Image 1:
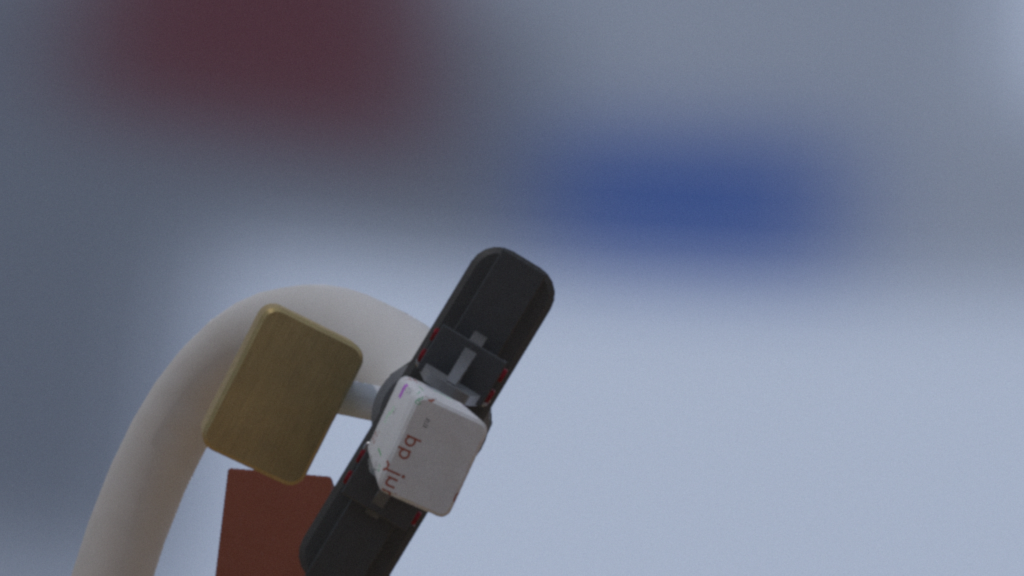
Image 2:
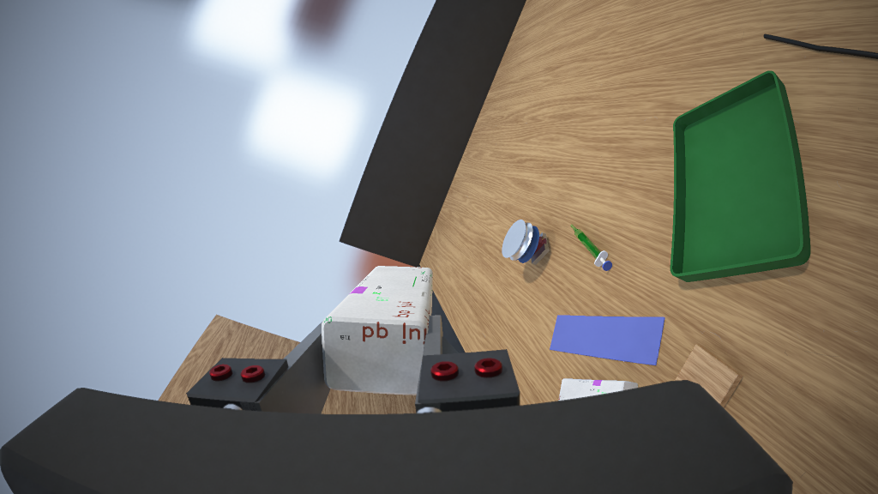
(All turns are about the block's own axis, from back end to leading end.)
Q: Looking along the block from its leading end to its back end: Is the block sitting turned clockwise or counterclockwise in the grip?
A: Counterclockwise
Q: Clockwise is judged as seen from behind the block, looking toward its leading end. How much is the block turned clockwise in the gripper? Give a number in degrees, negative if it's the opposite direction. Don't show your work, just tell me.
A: 6
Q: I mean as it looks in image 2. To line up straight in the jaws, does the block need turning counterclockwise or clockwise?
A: Counterclockwise
